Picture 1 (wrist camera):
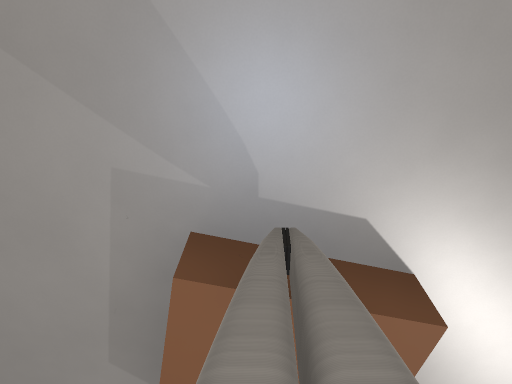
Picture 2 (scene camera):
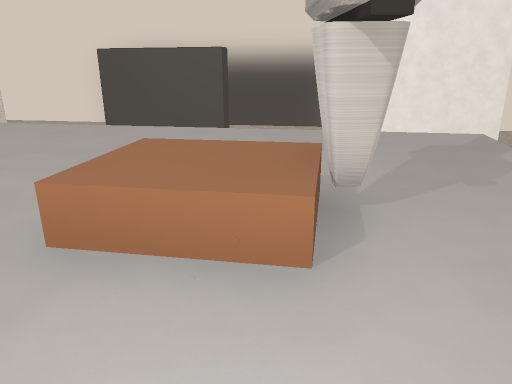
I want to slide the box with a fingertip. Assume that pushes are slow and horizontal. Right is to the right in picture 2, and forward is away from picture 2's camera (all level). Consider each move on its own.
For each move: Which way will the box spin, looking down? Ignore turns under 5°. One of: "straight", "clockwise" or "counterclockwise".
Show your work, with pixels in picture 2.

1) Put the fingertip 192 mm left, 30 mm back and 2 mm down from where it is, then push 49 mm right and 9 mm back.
Center of mass: (206, 186)
Path: (4, 207) to (88, 212)
Looking along the push, its line passes 48 mm right of the center of mass.
Pushing on the right turns it counterclockwise.
Answer: counterclockwise

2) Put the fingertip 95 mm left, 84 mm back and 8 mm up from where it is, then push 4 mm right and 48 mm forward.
Center of mass: (206, 186)
Path: (158, 229) to (188, 192)
Looking along the push, its line passes 1 mm left of the center of mass.
That leaves almost no lever to turn it.
Answer: straight
